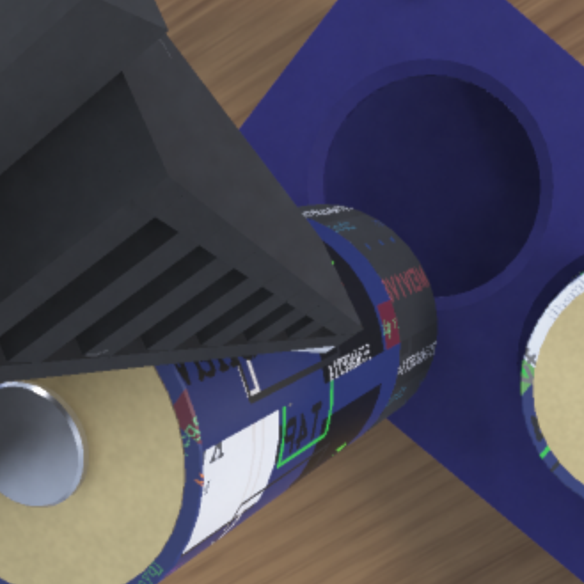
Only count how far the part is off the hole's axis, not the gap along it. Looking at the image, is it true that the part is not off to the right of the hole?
Yes
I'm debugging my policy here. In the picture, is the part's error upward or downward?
Downward
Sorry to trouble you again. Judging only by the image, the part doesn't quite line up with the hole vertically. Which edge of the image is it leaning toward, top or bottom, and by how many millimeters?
Bottom, 19.4 mm
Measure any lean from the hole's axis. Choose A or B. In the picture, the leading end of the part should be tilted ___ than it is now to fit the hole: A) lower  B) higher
A
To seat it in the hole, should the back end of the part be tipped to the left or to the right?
right
